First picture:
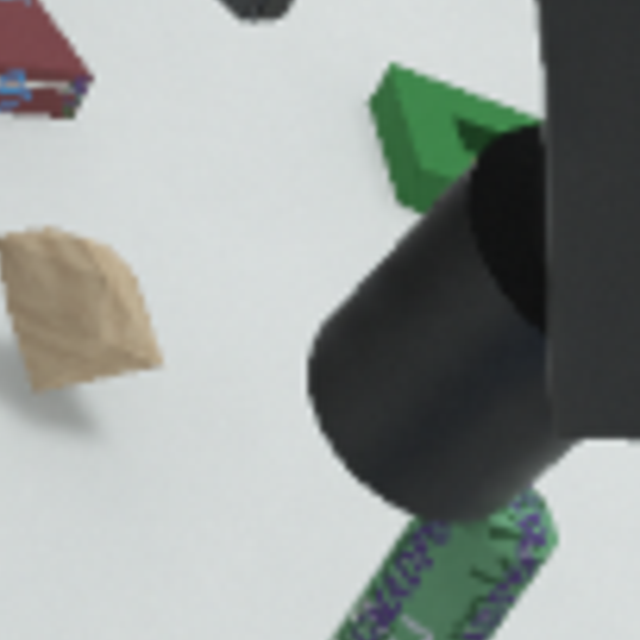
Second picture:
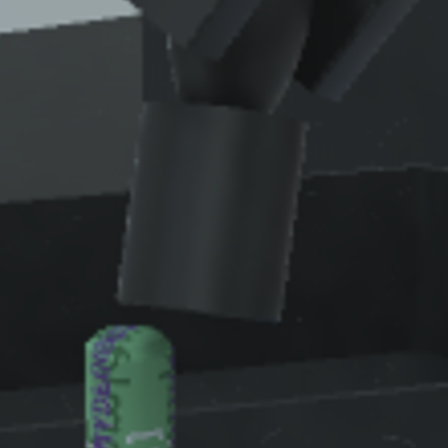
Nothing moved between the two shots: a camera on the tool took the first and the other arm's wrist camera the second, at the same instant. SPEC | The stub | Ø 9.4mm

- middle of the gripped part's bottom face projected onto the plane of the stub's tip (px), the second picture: [198, 349]
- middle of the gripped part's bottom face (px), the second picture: [197, 312]
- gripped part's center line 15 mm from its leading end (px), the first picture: [539, 294]
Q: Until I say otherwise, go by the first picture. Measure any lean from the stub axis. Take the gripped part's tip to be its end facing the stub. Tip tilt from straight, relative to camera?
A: 17° away from the camera.
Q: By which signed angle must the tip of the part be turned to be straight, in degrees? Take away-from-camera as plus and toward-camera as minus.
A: -17°
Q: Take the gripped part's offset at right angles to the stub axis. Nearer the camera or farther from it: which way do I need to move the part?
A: Farther from it.
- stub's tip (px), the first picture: [506, 498]
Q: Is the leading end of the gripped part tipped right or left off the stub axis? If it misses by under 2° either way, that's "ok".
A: left
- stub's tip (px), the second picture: [128, 336]
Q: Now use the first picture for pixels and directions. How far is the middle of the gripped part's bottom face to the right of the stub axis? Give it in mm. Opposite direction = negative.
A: -8.1
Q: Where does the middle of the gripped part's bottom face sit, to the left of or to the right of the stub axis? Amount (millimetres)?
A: left, 8.1 mm
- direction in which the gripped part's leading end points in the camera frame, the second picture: [-0.13, 0.99, 0.02]
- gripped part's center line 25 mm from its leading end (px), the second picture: [229, 75]
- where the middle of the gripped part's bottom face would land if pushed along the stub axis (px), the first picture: [392, 453]
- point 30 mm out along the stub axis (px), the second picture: [123, 61]
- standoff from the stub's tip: 4.1 mm
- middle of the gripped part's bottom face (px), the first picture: [421, 409]
